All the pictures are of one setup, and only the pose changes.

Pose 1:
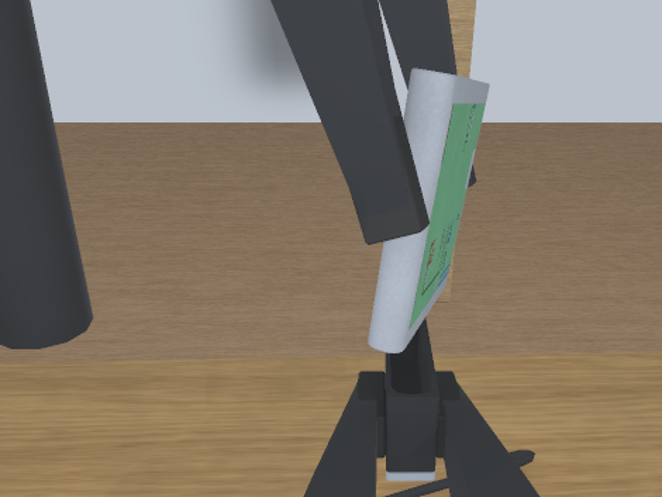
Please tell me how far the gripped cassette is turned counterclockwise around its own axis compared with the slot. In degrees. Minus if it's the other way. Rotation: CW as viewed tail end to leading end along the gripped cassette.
-17.3

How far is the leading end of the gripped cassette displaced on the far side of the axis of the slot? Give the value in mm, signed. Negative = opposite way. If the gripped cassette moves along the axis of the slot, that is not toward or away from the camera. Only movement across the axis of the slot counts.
-3.2

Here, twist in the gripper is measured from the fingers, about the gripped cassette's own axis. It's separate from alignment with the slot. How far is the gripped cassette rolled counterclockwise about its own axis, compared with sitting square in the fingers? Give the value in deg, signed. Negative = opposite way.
0.0

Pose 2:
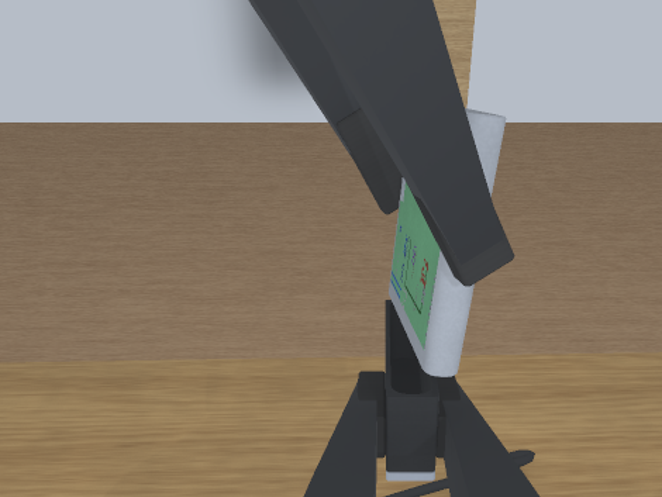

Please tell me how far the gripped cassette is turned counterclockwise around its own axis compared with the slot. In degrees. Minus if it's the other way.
8.8

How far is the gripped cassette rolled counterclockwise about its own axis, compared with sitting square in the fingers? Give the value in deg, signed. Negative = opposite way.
-5.2

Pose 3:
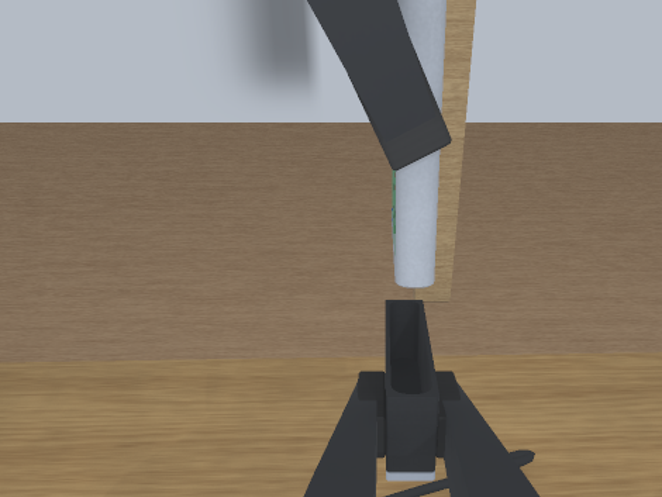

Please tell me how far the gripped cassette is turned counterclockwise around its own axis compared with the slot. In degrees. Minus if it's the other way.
0.0

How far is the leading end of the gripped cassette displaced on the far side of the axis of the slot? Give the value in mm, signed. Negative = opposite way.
0.0

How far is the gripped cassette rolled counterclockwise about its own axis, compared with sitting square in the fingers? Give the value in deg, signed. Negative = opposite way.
0.0

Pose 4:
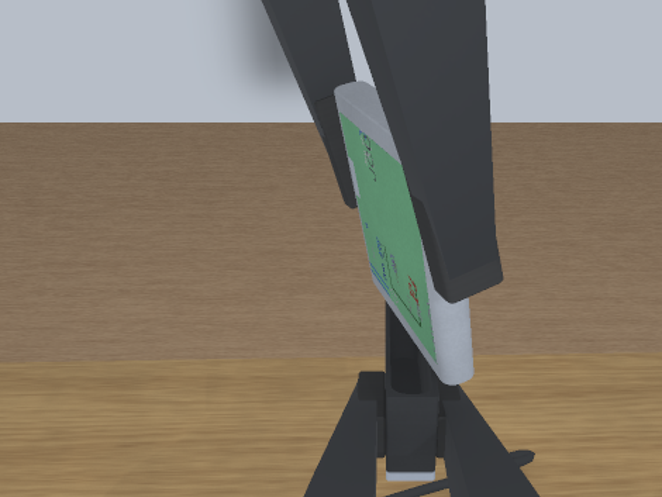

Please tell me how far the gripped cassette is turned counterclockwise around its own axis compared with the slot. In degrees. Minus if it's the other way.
19.2

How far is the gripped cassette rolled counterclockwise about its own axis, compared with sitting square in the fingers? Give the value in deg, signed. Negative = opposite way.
-0.2

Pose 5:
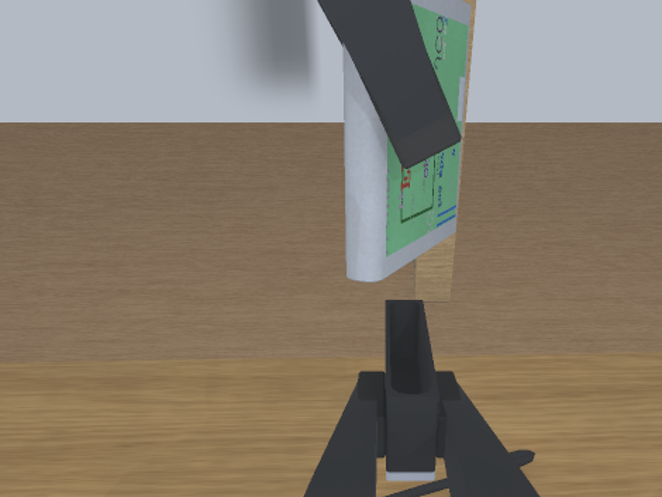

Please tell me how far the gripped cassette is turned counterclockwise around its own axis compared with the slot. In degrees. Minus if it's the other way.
-24.9

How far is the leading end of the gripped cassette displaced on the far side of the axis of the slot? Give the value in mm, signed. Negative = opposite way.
-3.6

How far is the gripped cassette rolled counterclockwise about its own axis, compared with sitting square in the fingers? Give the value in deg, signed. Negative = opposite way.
-28.6

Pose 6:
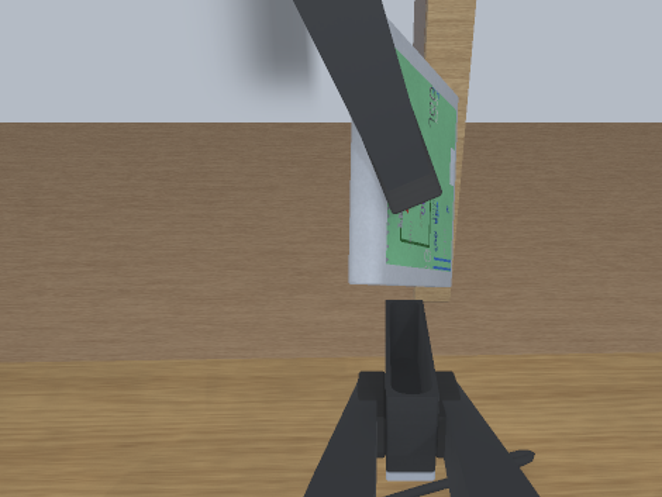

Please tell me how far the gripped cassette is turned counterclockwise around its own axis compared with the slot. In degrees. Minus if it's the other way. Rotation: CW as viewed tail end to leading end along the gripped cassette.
-25.1

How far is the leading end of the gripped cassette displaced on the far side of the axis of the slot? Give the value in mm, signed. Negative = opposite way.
0.3

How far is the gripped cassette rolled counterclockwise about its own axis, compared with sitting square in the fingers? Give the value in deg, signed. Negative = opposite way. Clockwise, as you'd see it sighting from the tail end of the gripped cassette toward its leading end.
-25.4

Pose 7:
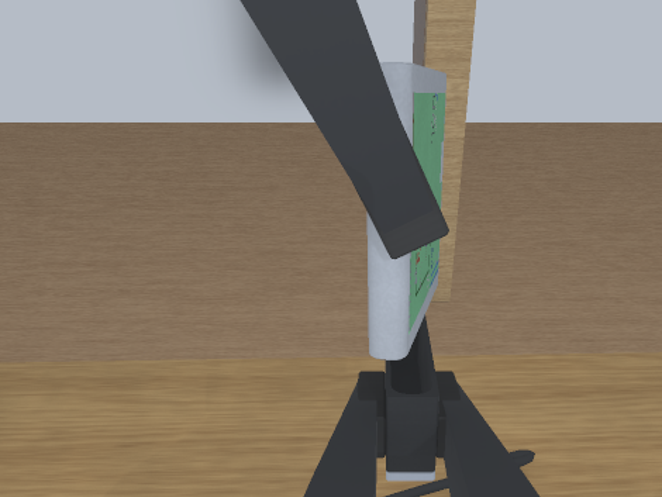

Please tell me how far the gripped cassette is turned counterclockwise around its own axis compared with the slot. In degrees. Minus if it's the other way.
-13.0

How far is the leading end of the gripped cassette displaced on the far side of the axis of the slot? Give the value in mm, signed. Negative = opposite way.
-8.2

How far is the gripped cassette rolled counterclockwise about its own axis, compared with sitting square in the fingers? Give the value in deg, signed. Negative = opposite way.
-13.0

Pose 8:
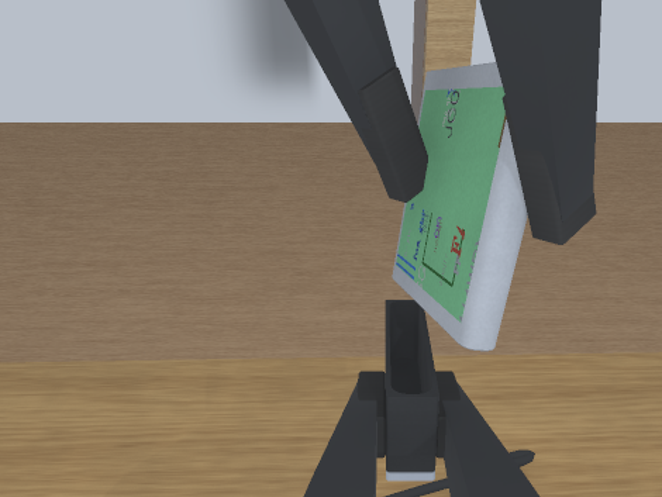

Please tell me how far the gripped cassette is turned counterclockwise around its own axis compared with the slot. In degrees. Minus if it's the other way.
16.0

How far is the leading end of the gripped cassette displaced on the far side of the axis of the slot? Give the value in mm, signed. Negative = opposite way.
-5.7

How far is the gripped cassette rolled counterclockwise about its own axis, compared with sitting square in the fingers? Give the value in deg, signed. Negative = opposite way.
-21.0
